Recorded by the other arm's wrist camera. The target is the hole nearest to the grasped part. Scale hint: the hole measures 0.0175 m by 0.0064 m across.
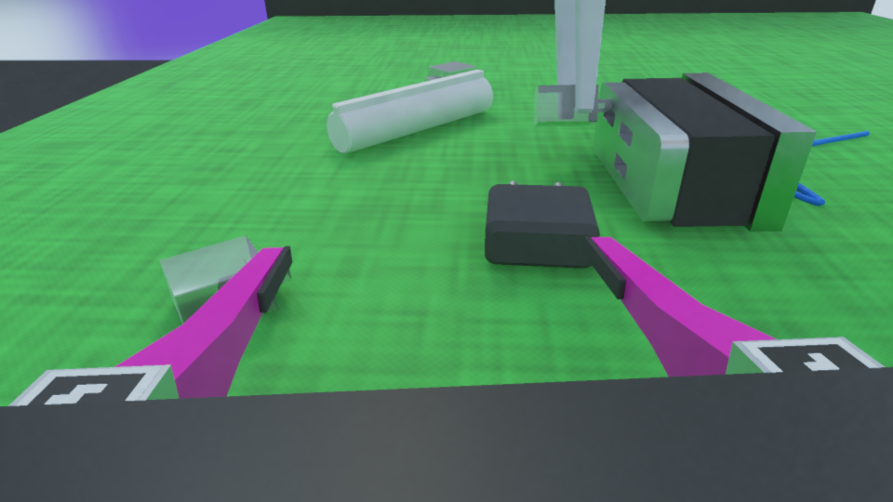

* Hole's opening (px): (609, 115)
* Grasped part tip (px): (608, 105)
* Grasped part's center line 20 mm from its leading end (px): (565, 106)
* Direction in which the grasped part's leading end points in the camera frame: [1.00, 0.00, -0.09]
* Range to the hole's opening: 27.4 cm
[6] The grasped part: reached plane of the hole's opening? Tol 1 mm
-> Yes
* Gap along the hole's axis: 0.8 mm
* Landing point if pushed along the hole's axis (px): (610, 105)
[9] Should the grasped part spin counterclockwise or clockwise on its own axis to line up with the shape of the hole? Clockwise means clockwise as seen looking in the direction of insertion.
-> Clockwise
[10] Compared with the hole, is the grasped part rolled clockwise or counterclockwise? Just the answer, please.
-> Counterclockwise
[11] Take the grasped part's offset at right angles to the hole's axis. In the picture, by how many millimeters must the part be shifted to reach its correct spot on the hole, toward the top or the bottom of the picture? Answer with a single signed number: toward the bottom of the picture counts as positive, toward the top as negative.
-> +4.4 mm
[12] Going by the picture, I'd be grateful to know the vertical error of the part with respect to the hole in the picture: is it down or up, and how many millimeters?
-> Up, 4.4 mm
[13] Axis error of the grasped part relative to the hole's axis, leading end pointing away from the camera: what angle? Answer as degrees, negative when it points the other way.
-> -5.3
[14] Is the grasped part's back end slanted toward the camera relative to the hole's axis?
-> No
